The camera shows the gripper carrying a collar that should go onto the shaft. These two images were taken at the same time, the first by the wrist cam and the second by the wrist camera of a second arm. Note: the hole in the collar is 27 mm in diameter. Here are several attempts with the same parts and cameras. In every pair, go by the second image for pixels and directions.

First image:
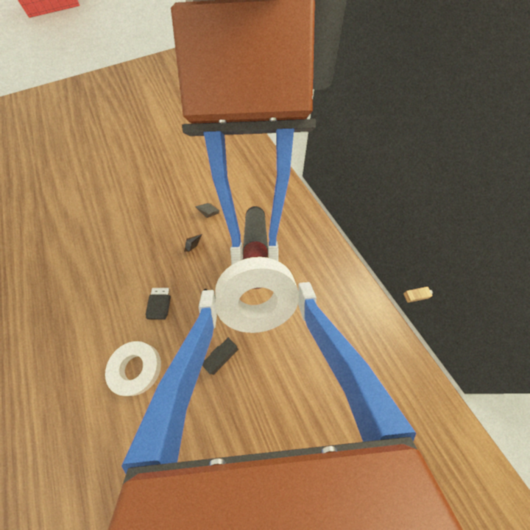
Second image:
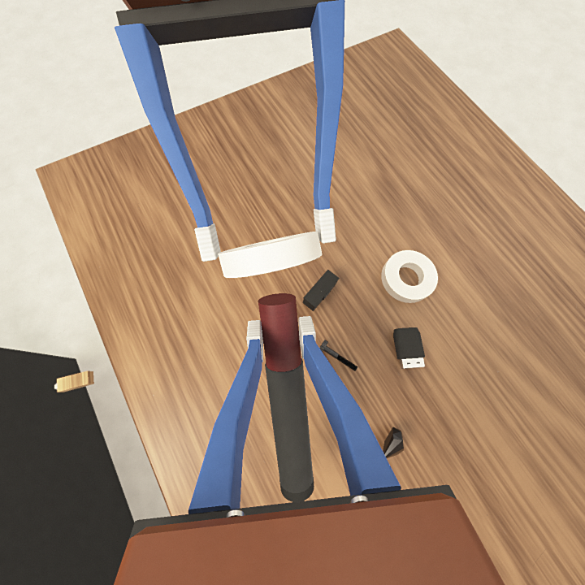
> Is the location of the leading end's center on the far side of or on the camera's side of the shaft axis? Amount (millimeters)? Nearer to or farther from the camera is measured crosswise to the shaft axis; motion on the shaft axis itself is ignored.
Camera's side, 2 mm

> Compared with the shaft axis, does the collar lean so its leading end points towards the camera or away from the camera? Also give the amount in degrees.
Towards, 4 degrees
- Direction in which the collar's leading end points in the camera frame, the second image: [0.21, 0.95, 0.21]
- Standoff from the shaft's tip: 21 mm

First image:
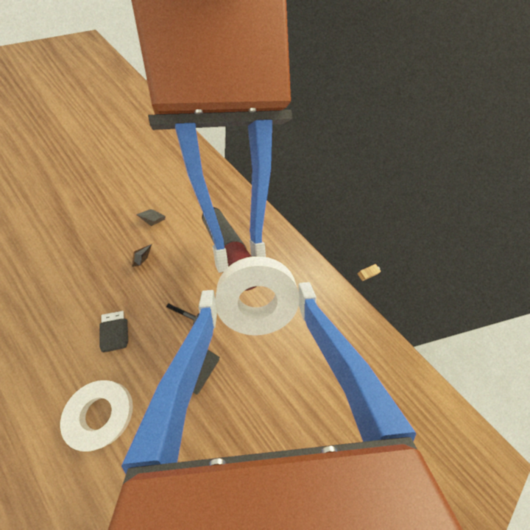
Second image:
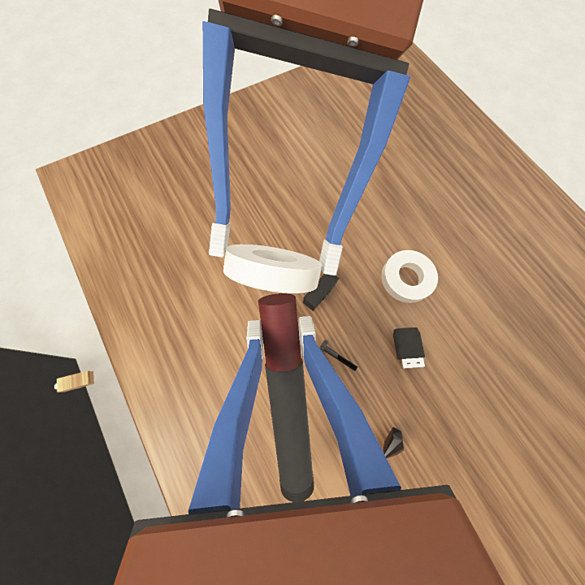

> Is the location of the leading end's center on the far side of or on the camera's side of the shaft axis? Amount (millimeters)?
Far side, 5 mm

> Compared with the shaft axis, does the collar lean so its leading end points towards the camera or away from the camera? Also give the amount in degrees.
Away, 2 degrees
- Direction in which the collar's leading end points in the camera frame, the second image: [-0.18, 0.94, 0.29]
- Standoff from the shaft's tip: 13 mm

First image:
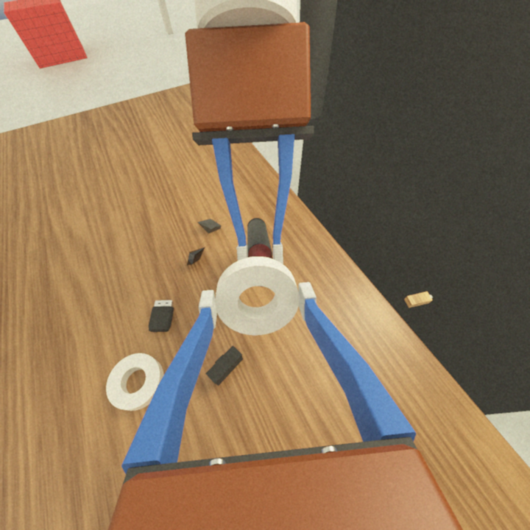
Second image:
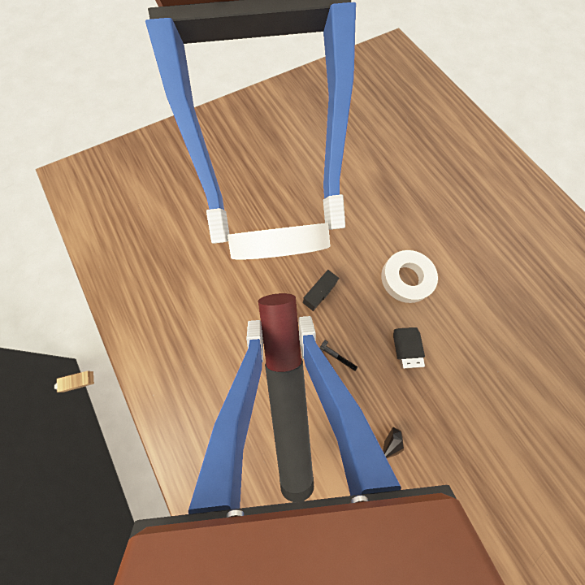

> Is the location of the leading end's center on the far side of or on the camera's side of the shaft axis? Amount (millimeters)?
Far side, 1 mm

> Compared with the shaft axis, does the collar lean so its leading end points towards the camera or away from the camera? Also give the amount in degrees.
Towards, 4 degrees
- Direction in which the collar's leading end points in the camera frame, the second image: [0.11, 0.97, 0.21]
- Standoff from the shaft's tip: 28 mm
